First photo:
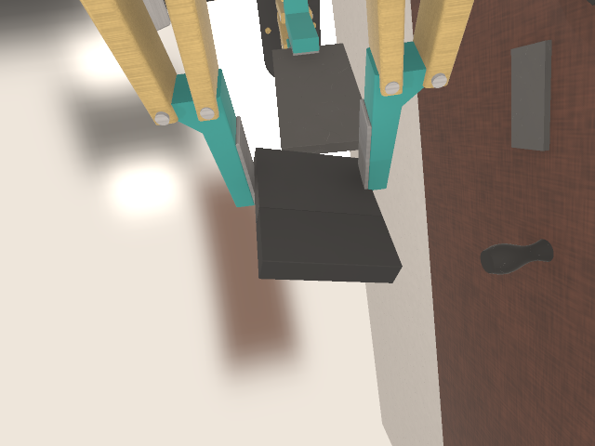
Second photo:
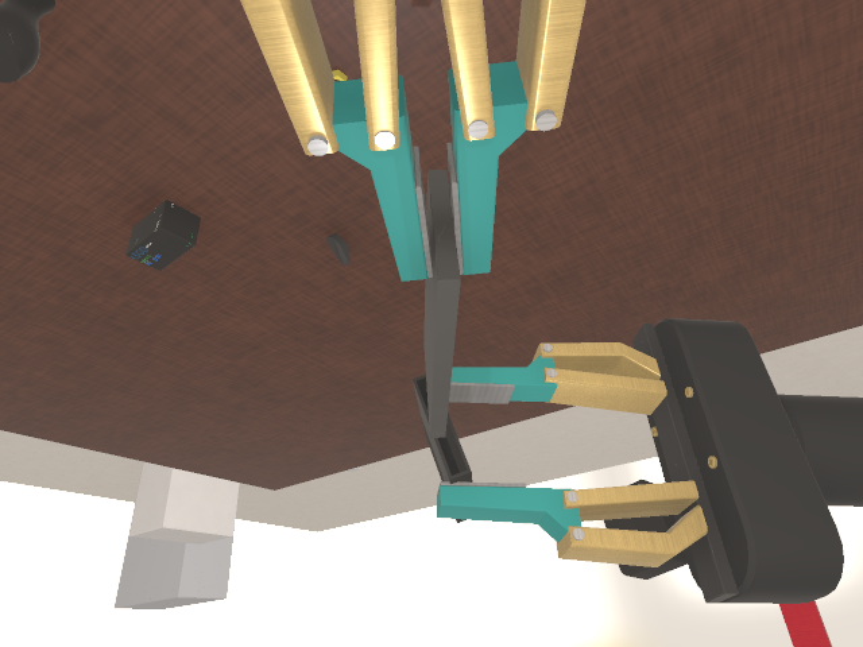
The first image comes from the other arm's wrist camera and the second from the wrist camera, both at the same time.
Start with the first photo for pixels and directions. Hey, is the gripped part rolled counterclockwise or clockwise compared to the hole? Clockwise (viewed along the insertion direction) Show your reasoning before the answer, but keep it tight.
Across its tip, its midline runs from (281, 153) to (375, 143)
Matched to the hole, that would run from (282, 143) to (372, 153)
So it's rolled about 15° clockwise
Final answer: clockwise

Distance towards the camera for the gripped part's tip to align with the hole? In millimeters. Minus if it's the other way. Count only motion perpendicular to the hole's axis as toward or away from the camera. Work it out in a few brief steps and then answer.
The first photo: tip at (328, 148), hole at (306, 161)
The second photo: tip at (434, 388), hole at (440, 423)
Let g be the gap along the axis, d the offset away from the first photo's camera, and s the offset to the right in the first photo
s ≈ 11.6 mm
In the first photo it looks 3.8 mm out along the axis: 0.59 g - 0.8 d + 0.04 s = 3.8
In the second photo it looks -0.2 mm across the axis (right is positive): -0.96 d + 0.26 s = -0.2
Solving: g = 10.2 mm, d = 3.4 mm
Final answer: +3.4

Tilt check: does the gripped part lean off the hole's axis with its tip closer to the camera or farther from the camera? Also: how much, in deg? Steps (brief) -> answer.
Tip at (328, 148)
50 mm back along its center line: (316, 92)
If it were straight, that would be at (314, 101)
The difference has a component of 7.9 px closer to the camera
At about 1.57 px/mm, that's 7.9 / 1.57 = 5.0 mm
Its back end leans asin(5.0 / 50) = 6° that way, so its tip points farther from the camera
Final answer: farther, 6°

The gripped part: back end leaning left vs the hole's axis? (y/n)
no
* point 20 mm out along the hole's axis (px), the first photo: (301, 138)
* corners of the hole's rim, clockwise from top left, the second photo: (416, 380), (430, 375), (467, 470), (451, 475)
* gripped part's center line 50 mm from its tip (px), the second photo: (437, 319)
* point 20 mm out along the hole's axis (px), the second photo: (436, 402)
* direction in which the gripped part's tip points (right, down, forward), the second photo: [-0.02, 0.61, 0.80]
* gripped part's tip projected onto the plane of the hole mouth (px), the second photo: (435, 398)
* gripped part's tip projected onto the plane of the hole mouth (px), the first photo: (332, 160)
